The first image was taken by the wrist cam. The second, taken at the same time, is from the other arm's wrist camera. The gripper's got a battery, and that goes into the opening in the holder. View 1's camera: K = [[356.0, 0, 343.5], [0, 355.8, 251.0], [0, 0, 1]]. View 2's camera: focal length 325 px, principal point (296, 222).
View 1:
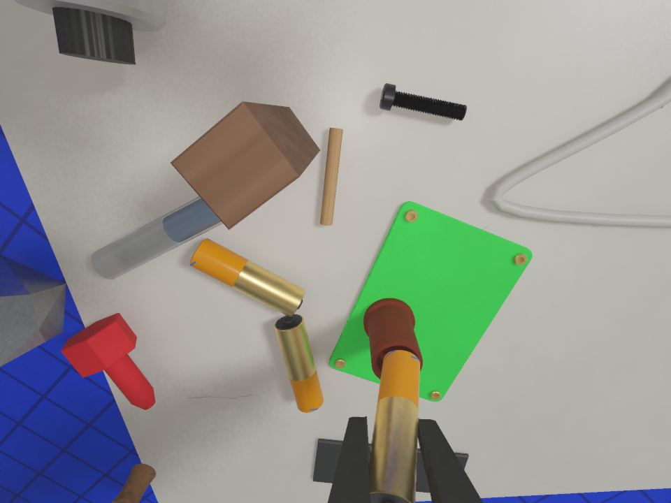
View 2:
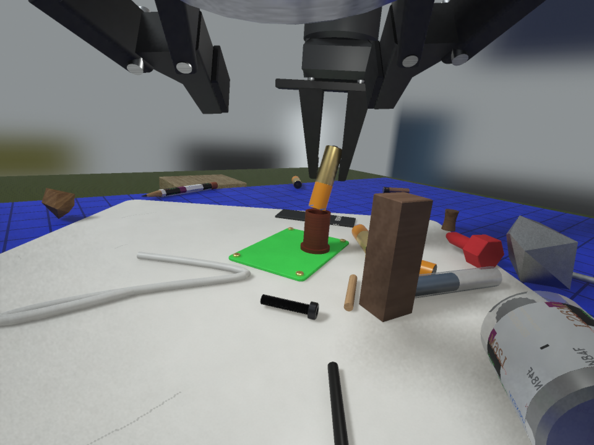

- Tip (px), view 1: (401, 361)
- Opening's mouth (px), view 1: (397, 363)
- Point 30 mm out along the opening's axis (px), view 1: (409, 424)
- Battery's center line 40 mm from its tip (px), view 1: (392, 467)
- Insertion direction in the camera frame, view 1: [0.01, -0.36, 0.93]
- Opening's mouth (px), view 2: (318, 211)
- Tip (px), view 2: (316, 208)
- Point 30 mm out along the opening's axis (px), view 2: (321, 174)
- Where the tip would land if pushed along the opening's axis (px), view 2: (316, 212)
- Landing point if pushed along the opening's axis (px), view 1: (400, 357)
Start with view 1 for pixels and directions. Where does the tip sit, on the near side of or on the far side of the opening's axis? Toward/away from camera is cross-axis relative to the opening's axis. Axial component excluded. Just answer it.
Near side
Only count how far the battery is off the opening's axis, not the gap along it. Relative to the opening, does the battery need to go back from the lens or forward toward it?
Back from the lens, 2.8 mm.
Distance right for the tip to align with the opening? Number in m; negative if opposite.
-0.0019
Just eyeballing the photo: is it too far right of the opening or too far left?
It's too far right.
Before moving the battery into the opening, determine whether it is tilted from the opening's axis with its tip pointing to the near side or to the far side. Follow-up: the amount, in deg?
Near side, 10°
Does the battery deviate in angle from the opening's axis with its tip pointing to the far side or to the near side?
Near side
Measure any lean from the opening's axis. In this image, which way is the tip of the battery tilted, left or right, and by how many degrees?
Right, 14 degrees
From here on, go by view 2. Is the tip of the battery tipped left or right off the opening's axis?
Left
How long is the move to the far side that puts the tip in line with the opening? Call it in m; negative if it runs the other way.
0.0031
